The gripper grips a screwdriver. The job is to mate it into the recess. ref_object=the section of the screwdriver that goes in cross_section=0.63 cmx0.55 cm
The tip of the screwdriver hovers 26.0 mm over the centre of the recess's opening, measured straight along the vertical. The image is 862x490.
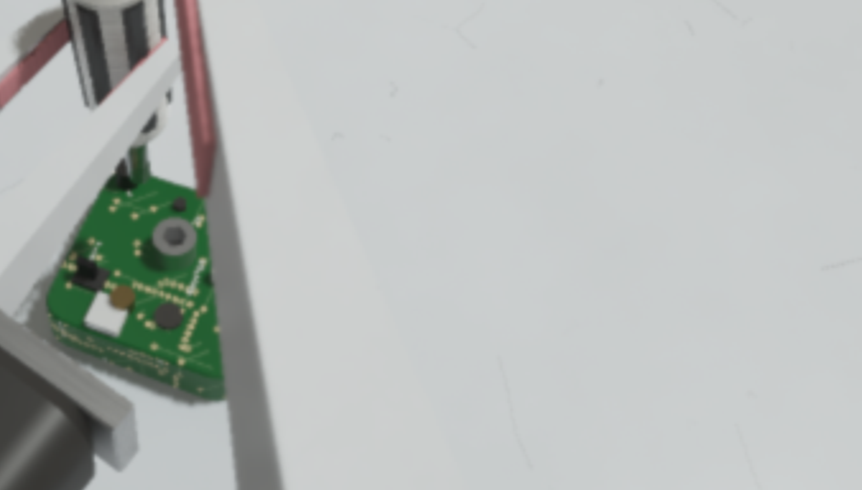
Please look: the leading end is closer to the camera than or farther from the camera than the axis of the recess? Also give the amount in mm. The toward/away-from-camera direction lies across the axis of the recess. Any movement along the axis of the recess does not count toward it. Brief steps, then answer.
Leading end at x=140, y=175, recess at x=174, y=236
Gap along the axis ≈ 26.0 mm
Pushed straight in, it lands at x=144, y=227
Its miss has a component of 10.9 px farther from the camera
Scale that way ≈ 3.01 px/mm
Offset = 10.9 / 3.01 = 3.6 mm
Answer: 3.6 mm farther
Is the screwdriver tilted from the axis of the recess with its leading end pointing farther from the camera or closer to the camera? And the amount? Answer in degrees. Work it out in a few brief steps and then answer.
If it were straight, the screwdriver would be seen about 35° from end-on
It's seen about 25° from end-on
Its top leans 35 - 25 = 10° closer to the camera, so its leading end points farther from the camera
Answer: 10° farther
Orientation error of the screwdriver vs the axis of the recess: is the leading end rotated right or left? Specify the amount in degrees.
1° right
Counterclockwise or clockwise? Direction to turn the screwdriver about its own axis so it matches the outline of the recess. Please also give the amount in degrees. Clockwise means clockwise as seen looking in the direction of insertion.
Unclear from this view: probably between 2° counterclockwise and 33° counterclockwise. A closer look or another angle would help.
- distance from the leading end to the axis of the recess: 9.0 mm
